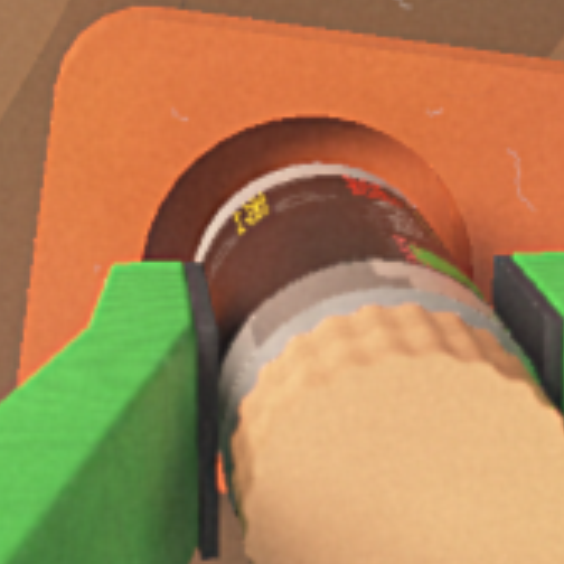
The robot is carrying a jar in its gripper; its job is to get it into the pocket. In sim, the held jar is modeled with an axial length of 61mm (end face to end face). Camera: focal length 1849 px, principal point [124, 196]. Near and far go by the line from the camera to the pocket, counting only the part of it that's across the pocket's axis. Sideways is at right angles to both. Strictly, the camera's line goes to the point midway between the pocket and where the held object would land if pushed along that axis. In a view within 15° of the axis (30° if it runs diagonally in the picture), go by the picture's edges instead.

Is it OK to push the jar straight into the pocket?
Yes. It's lined up and straight, so push it straight in.
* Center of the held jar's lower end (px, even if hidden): [315, 281]
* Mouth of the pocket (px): [306, 279]
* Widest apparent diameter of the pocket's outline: 334 px
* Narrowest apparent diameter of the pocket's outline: 317 px
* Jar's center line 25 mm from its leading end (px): [347, 357]
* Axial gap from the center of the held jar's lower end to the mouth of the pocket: 7.7 mm
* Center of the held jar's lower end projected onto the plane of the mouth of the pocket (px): [306, 261]
